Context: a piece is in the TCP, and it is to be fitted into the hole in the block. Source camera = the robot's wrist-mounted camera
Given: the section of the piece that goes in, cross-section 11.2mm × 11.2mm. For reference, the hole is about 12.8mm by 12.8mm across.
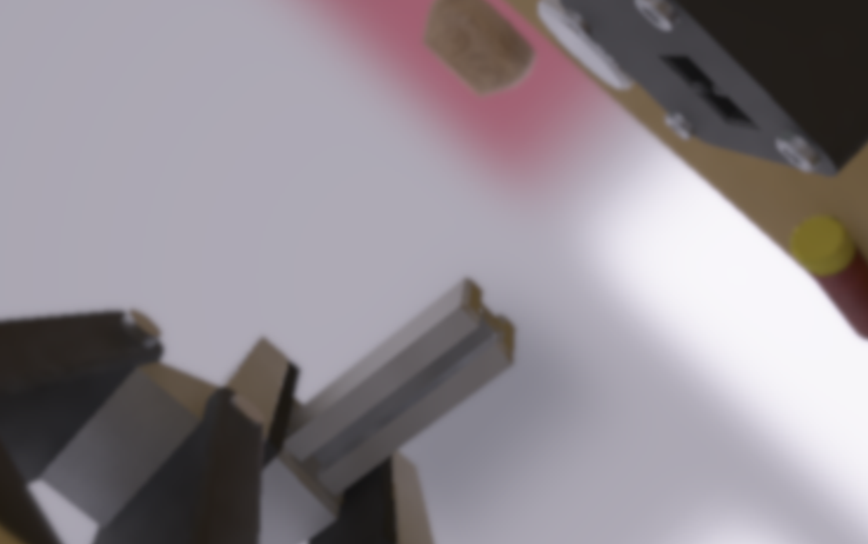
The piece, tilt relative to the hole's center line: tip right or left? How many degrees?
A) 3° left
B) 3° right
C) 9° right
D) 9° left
C

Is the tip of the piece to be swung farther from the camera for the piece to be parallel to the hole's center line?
yes

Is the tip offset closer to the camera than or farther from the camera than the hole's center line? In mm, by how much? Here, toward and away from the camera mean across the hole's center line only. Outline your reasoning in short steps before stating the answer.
Tip at x=493, y=316, hole at x=708, y=91
Gap along the axis ≈ 41.8 mm
Pushed straight in, it lands at x=707, y=92
Its miss has a component of 1.3 px farther from the camera
Scale that way ≈ 1.44 px/mm
Offset = 1.3 / 1.44 = 0.9 mm
=> 0.9 mm farther

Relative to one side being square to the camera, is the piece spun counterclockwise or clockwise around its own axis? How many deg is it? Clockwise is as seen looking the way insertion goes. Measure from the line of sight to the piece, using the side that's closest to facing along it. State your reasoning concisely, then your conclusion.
Across its tip, its midline runs from x=470, y=291 to x=515, y=340
Square to the camera, that would run from x=472, y=289 to x=514, y=343
So it's rolled about 16° clockwise
=> 16° clockwise

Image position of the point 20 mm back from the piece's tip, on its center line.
x=389, y=395

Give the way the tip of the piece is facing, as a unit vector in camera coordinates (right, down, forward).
[0.74, -0.59, -0.32]

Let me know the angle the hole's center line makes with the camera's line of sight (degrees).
79

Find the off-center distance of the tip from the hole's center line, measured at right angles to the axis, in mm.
0.9
